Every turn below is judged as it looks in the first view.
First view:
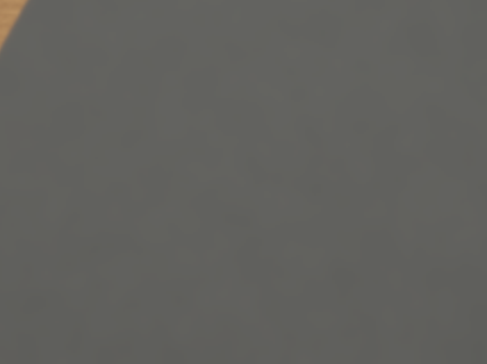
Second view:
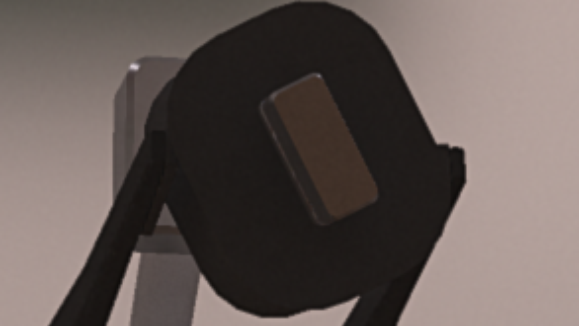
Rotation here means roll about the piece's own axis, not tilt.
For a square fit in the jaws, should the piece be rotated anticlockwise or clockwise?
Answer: Anticlockwise
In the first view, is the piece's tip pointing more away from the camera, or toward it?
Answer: Away
